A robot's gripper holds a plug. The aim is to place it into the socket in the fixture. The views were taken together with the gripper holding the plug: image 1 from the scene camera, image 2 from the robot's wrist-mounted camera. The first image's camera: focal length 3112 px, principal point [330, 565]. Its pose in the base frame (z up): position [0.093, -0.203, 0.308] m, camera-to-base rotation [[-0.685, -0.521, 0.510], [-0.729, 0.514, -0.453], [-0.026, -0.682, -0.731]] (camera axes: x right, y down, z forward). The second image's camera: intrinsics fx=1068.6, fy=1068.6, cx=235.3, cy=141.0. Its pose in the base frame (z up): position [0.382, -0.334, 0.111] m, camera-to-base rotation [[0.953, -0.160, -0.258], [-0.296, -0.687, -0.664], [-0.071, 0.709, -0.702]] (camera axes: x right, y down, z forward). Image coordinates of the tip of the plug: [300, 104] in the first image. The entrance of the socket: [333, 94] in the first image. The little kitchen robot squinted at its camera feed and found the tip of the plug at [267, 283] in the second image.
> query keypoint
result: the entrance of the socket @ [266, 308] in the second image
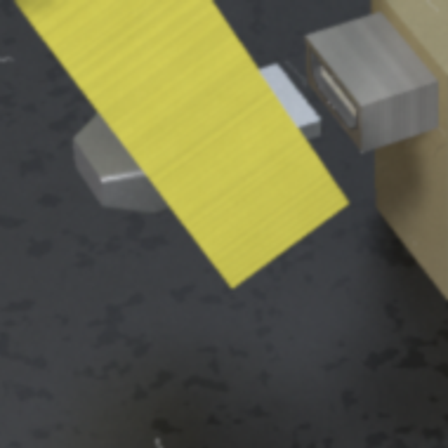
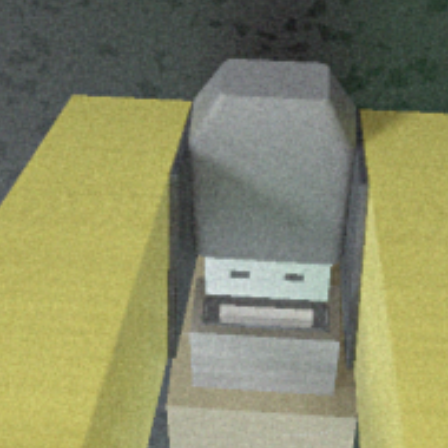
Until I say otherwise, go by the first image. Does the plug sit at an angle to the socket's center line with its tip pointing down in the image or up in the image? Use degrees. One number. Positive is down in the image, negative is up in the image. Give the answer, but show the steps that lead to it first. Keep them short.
Tip at [300, 104]
30 mm back along its center line: [102, 168]
If it were straight, that would be at [102, 168]
The difference has a component of 0.3 px up in the image
At about 7.38 px/mm, that's 0.3 / 7.38 = 0.0 mm
Its back end leans asin(0.0 / 30) = 0° that way
So: 0
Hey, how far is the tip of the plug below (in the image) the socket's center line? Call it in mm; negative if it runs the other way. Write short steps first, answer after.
Tip at [300, 104], socket at [333, 94]
Gap along the axis ≈ 5.2 mm
Pushed straight in, it lands at [333, 93]
Its miss has a component of 0.8 px up in the image
Scale that way ≈ 7.21 px/mm
Offset = 0.8 / 7.21 = 0.1 mm
So: -0.1
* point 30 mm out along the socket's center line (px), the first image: [137, 158]
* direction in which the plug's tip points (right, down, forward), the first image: [0.90, -0.33, 0.28]
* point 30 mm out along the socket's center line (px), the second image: [272, 132]
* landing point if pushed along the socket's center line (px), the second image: [266, 309]
